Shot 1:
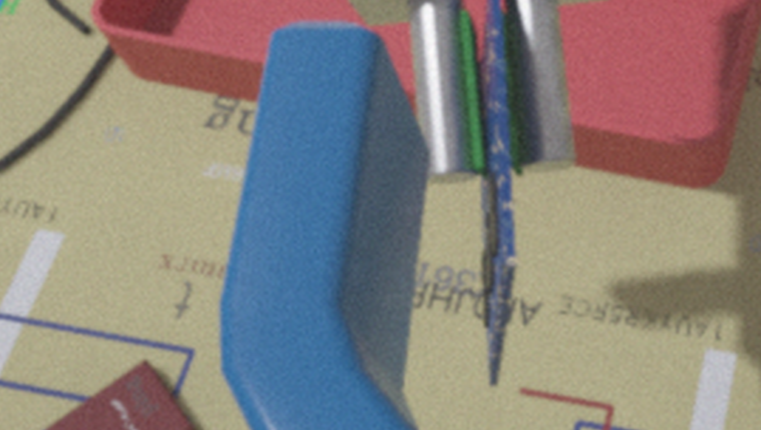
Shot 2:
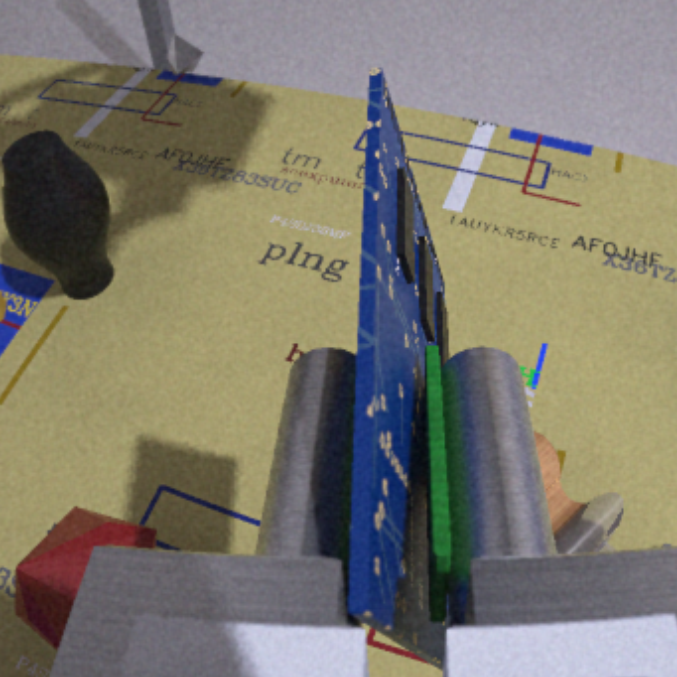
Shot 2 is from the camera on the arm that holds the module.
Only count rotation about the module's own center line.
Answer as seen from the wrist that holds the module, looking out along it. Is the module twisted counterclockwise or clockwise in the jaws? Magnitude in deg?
12 degrees counterclockwise

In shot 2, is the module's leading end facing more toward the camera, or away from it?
away
